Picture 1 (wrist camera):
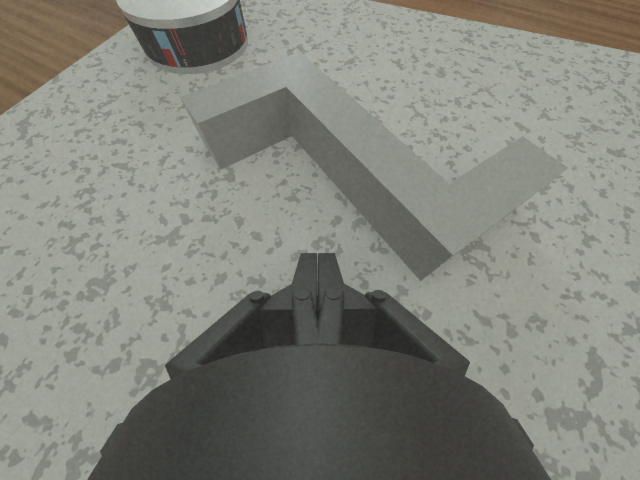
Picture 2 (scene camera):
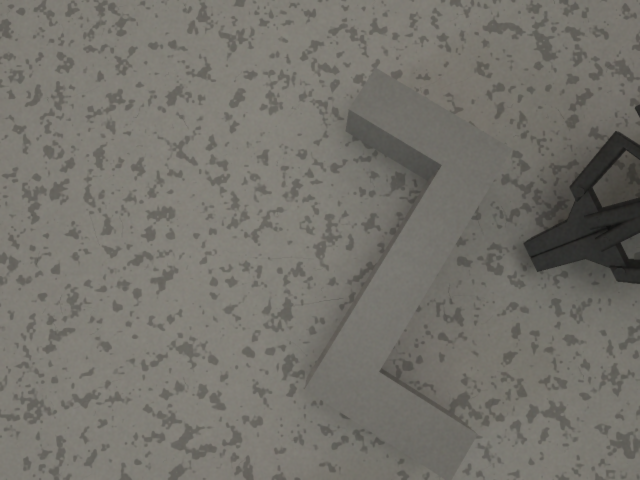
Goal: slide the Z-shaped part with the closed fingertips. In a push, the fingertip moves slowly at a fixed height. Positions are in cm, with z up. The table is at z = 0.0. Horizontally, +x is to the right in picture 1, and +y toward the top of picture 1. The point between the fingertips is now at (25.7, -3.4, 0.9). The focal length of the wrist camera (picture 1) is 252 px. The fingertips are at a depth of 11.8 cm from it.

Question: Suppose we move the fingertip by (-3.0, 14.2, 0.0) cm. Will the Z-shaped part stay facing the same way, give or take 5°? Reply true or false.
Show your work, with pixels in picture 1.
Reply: The push goes from (317, 269) to (276, 79).
In picture 1, it goes mostly up.
The center of mass is at (354, 154). Projected to the push's height, it's at (352, 164).
The push's line passes left of the center of mass.
Pushing up, left of the center of mass, turns it clockwise.
Answer: false
